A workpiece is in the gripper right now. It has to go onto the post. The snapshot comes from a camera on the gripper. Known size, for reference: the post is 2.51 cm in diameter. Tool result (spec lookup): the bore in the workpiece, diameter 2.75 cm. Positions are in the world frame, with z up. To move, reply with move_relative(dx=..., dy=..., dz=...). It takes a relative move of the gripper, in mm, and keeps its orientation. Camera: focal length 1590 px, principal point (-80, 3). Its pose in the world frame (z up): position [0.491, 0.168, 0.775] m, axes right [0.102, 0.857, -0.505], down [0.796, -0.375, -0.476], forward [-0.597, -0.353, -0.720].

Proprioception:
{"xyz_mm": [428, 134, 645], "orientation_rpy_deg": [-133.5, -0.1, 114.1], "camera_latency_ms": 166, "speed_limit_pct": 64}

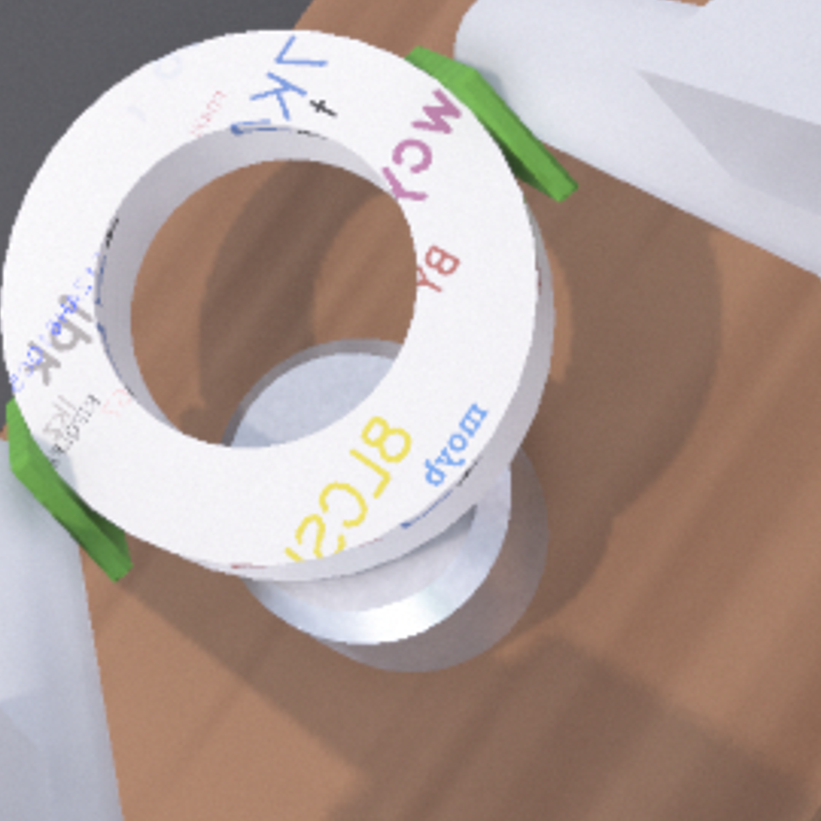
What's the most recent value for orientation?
[-133.5, -0.1, 114.1]

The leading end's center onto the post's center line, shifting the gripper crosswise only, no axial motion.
move_relative(dx=15, dy=1, dz=0)
